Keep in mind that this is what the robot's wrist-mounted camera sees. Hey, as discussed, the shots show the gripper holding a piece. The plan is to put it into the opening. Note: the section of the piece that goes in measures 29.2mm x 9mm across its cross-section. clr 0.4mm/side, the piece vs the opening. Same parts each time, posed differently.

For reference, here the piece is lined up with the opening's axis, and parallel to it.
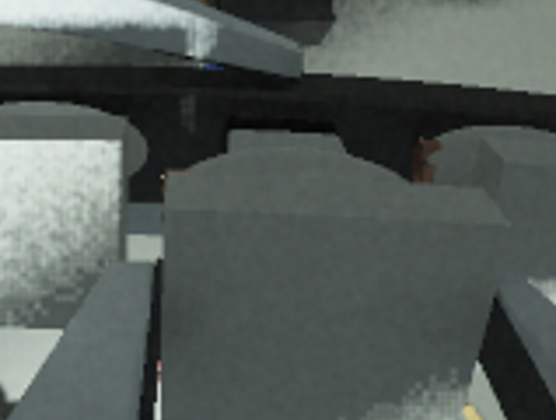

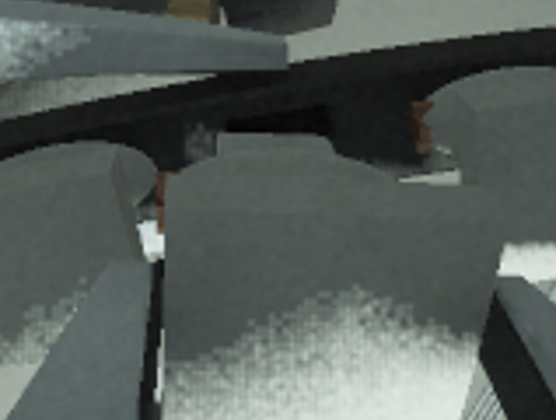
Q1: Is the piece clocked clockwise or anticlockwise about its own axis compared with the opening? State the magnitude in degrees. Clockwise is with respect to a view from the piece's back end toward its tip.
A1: 13 degrees clockwise

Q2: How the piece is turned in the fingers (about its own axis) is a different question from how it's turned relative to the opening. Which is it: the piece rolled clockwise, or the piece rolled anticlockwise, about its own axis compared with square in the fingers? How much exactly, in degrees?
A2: 0 degrees
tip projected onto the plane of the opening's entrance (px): [267, 129]

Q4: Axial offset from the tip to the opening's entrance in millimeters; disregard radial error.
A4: Unclear at this size: roughly 5 to 28 mm. A closer look would settle it.

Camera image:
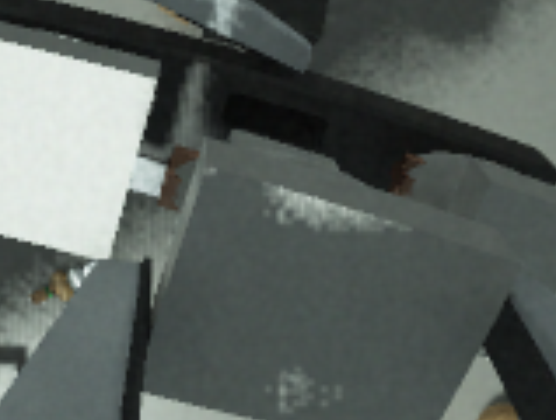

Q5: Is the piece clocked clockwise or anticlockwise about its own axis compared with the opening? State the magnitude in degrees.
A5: 1 degree clockwise

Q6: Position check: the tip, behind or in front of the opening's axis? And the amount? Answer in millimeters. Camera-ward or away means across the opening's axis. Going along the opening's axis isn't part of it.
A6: 3 mm behind

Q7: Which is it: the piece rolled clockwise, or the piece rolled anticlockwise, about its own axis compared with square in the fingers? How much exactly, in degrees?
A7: 15 degrees clockwise

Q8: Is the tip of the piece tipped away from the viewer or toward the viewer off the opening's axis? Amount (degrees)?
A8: 2 degrees away
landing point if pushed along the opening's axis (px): [272, 132]

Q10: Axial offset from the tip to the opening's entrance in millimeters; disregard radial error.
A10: Unclear at this size: roughly 10 to 33 mm. A closer look would settle it.
